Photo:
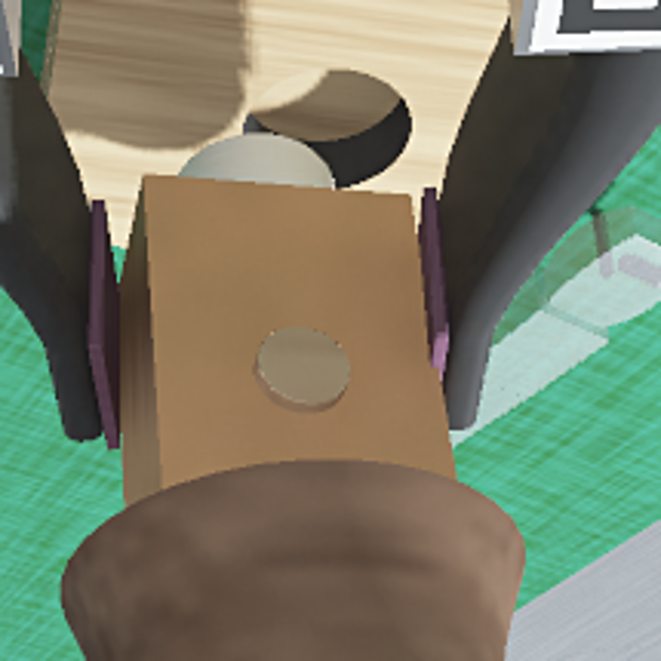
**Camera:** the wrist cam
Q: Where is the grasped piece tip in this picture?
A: (251, 190)
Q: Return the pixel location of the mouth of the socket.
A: (326, 132)
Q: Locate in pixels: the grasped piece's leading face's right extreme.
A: (329, 181)
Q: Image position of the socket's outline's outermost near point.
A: (325, 69)
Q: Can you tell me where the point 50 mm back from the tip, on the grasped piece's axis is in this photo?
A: (293, 607)
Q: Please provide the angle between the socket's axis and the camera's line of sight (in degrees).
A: 46.2°
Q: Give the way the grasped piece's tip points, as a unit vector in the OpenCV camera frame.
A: [-0.05, -0.87, 0.49]
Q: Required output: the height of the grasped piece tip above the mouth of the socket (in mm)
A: 9.0 mm
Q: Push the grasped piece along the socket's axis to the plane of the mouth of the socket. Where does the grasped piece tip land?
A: (249, 126)
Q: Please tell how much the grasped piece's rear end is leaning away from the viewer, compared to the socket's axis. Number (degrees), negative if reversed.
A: -0.1
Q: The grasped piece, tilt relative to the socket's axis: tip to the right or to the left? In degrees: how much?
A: left, 3.0°
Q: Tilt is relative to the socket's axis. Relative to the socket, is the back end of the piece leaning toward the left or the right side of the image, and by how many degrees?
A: Toward the right side, 3.0 degrees
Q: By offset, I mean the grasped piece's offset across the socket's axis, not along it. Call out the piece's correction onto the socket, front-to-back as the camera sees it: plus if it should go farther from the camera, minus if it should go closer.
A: +1.8 mm
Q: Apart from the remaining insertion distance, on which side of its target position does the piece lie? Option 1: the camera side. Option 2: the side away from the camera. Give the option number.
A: 1
